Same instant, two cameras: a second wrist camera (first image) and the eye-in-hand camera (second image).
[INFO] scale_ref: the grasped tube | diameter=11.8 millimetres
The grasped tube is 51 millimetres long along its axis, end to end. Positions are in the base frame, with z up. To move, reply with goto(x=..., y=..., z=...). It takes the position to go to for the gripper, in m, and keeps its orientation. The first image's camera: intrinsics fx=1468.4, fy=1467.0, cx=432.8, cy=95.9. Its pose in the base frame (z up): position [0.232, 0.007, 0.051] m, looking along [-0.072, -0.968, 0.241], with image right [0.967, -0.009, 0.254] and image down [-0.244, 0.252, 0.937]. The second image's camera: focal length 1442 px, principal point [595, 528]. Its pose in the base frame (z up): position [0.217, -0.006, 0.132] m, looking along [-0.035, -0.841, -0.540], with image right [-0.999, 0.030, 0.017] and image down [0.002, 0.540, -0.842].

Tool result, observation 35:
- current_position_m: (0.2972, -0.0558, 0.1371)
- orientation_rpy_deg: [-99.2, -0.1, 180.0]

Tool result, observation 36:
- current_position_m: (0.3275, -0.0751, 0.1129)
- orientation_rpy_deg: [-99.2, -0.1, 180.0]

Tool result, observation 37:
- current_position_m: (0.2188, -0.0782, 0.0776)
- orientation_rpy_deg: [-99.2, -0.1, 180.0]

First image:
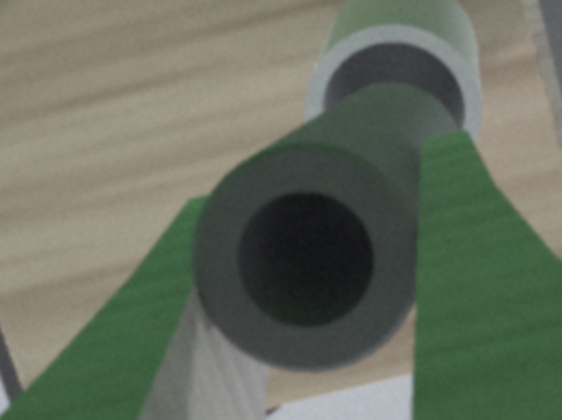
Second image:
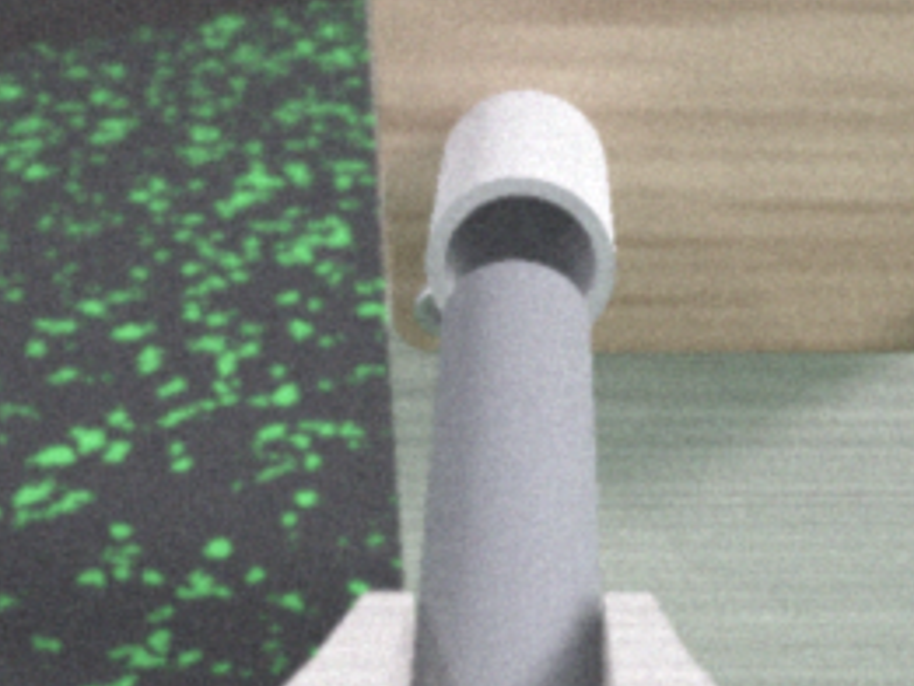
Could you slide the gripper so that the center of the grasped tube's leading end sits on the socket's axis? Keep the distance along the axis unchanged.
goto(x=0.2186, y=-0.0782, z=0.0773)
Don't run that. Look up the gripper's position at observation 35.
(0.2972, -0.0558, 0.1371)
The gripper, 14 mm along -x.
goto(x=0.2048, y=-0.0782, z=0.0776)
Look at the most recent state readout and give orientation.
[-99.2, -0.1, 180.0]
